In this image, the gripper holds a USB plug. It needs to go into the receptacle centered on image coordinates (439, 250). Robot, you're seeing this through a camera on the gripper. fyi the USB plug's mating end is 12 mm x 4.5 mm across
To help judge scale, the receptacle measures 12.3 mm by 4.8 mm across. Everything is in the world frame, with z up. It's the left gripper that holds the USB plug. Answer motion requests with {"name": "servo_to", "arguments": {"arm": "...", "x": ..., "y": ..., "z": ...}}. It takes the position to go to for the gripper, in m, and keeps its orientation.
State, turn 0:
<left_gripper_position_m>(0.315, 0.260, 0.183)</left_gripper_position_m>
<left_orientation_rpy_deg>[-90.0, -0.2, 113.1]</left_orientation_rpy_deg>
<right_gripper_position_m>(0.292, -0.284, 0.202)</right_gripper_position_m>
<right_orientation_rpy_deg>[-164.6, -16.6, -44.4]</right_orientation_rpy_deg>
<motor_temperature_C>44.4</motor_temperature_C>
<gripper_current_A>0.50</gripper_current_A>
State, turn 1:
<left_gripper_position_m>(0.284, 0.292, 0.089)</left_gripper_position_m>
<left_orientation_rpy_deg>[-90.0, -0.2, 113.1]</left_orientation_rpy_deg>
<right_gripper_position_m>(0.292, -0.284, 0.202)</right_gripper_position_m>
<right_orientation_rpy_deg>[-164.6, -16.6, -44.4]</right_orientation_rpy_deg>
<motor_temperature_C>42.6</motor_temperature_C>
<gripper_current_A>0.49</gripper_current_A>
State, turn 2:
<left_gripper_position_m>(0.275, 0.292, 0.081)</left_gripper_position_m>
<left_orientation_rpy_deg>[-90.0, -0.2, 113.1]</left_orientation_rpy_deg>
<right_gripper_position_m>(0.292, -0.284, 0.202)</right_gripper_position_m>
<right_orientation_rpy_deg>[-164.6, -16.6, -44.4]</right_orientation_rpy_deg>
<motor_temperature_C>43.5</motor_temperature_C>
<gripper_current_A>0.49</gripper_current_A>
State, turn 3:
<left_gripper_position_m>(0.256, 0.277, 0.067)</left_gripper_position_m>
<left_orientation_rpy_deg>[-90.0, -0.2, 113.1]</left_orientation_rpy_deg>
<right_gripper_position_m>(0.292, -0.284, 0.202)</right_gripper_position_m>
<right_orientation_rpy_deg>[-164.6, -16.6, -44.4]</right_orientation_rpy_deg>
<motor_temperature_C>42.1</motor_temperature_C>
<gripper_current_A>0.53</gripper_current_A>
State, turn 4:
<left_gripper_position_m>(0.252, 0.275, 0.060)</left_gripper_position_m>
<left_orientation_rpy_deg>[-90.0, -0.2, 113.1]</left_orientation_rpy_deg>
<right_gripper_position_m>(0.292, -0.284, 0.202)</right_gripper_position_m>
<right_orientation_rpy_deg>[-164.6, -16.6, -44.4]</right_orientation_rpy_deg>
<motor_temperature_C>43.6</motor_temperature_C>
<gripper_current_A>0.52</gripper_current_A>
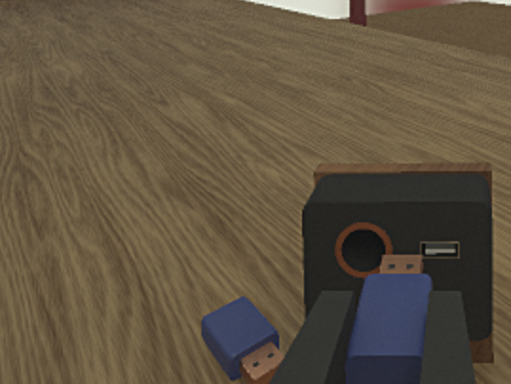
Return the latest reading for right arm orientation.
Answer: [-164.6, -16.6, -44.4]
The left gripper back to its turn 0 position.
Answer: {"name": "servo_to", "arguments": {"arm": "left", "x": 0.315, "y": 0.260, "z": 0.183}}
